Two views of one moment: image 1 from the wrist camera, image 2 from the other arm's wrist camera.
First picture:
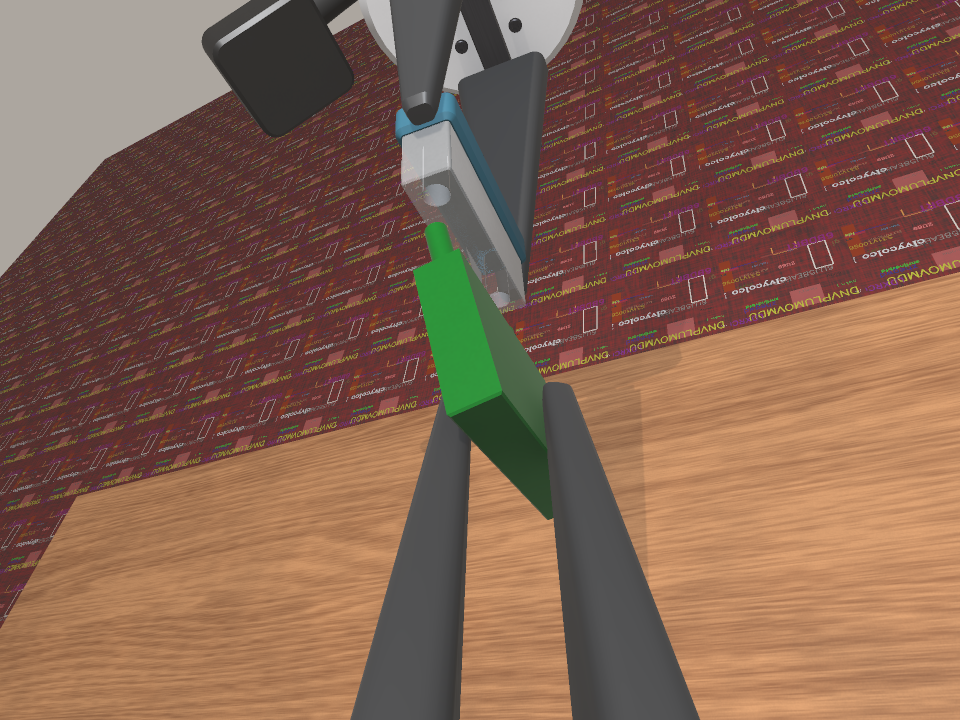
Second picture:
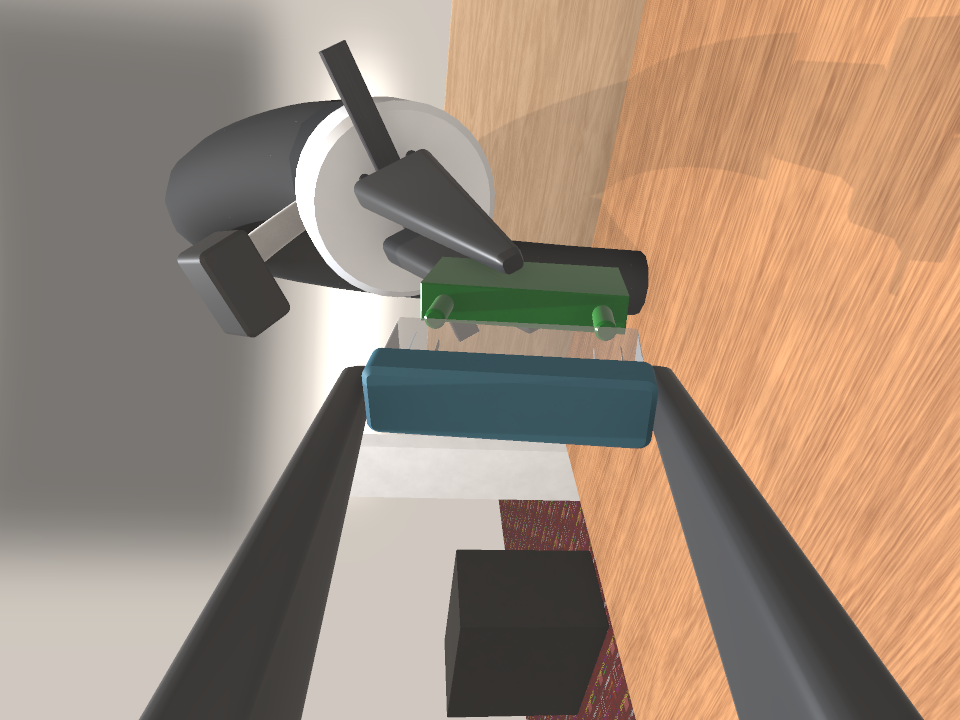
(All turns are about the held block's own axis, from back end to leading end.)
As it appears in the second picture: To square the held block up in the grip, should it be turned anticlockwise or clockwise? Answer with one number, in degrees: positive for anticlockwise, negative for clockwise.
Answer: 23.4
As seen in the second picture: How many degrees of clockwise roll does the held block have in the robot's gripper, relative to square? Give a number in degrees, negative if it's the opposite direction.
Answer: 23.4
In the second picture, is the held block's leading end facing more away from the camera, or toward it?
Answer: toward
